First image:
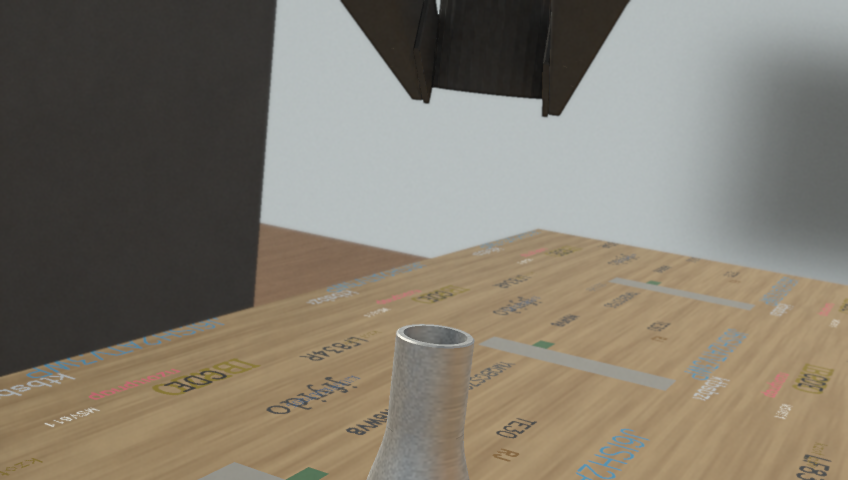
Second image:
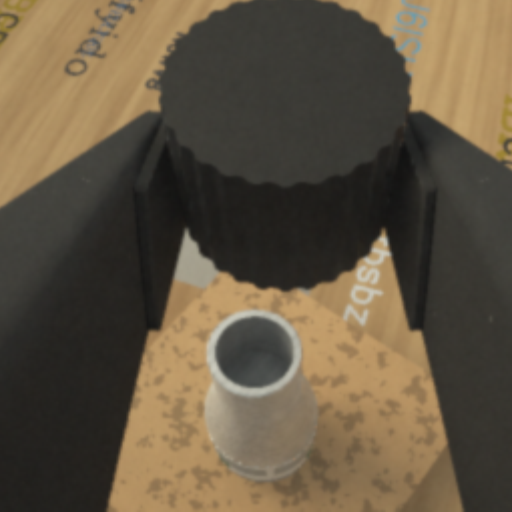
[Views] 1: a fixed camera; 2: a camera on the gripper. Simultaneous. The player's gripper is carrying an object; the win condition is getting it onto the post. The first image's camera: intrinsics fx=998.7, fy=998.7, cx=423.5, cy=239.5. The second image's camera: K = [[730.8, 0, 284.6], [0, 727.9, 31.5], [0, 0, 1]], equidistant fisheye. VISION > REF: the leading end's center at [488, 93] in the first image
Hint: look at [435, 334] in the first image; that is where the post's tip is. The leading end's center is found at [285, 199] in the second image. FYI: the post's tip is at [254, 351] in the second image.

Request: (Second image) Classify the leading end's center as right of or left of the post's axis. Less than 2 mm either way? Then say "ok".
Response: Right

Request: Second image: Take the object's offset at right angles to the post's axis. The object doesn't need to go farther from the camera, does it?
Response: Yes, it does.

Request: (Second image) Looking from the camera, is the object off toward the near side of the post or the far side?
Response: Near side

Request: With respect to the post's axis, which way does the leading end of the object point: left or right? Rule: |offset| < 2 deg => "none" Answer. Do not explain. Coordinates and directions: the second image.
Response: none

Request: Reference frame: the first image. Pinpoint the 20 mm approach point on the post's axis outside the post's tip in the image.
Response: [445, 243]

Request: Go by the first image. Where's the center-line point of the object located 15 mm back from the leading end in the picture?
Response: [496, 18]

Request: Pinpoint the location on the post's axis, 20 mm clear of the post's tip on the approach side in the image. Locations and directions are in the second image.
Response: [249, 307]

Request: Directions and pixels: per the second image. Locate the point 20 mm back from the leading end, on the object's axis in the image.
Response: [285, 85]

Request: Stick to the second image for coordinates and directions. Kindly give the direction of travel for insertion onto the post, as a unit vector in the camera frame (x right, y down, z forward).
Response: [0.00, 0.71, 0.71]

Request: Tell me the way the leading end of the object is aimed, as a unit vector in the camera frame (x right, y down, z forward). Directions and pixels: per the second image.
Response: [0.00, 0.71, 0.71]

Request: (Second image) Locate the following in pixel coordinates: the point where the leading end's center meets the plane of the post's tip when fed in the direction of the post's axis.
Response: [285, 353]

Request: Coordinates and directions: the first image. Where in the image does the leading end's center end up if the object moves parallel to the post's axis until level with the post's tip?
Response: [459, 338]
